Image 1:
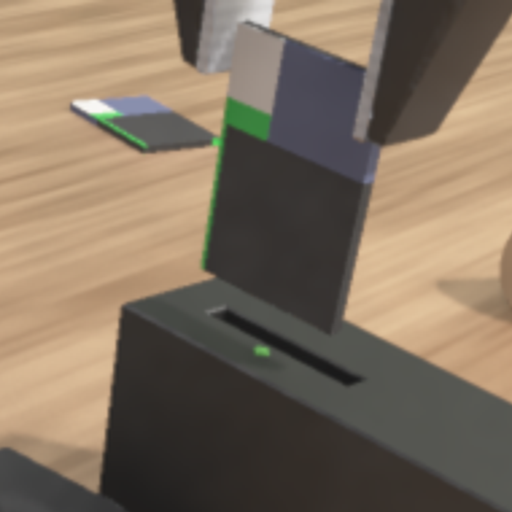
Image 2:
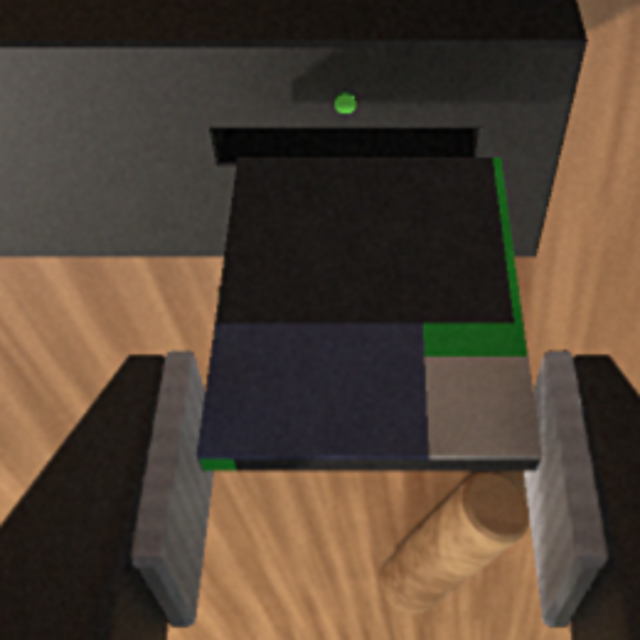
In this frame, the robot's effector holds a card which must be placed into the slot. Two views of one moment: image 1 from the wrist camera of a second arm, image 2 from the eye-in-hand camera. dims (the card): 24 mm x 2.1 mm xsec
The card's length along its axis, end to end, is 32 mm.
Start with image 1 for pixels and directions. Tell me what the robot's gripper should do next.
Move the card 3.3 mm to the right and 0.8 mm away from the viewer. Then push it straight in.
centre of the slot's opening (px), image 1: (284, 344)
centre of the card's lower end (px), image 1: (268, 300)
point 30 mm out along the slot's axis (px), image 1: (329, 120)
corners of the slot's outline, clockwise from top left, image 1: (207, 312), (226, 306), (365, 378), (347, 385)
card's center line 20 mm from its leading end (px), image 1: (296, 149)
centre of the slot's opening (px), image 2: (346, 147)
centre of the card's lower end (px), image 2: (369, 166)
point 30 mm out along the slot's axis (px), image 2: (340, 393)
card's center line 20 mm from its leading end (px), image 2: (369, 333)
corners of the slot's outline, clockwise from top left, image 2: (212, 130), (479, 130), (475, 164), (218, 164)
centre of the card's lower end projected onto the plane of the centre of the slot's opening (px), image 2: (369, 124)
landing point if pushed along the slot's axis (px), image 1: (260, 342)
